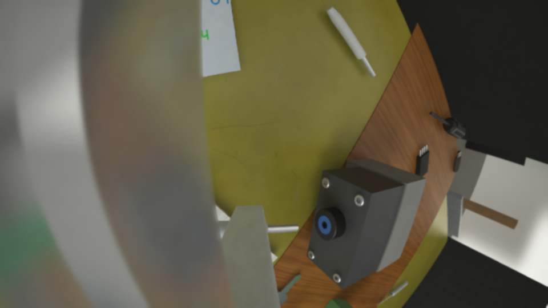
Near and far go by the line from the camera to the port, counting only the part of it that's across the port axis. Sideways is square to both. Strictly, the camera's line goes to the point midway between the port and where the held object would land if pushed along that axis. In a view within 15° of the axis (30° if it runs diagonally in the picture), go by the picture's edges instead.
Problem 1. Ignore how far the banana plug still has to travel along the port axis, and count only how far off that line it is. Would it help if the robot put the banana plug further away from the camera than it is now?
Yes

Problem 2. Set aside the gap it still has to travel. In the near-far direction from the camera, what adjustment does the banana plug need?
Move it farther from the camera.

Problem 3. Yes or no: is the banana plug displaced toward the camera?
Yes

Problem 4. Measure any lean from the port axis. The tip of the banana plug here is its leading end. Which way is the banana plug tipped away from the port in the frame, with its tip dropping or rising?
dropping

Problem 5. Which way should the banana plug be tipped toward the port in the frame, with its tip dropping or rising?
rising

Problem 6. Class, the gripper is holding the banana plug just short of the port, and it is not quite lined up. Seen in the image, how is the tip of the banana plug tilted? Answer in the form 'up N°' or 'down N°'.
down 7°

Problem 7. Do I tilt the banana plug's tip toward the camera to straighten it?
Yes.

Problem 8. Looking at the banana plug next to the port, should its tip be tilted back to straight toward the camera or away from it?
Its tip should be tilted back toward the camera.

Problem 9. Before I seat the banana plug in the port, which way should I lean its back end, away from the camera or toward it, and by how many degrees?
Away from the camera, by 6 degrees.

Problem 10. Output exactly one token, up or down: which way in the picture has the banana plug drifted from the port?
up
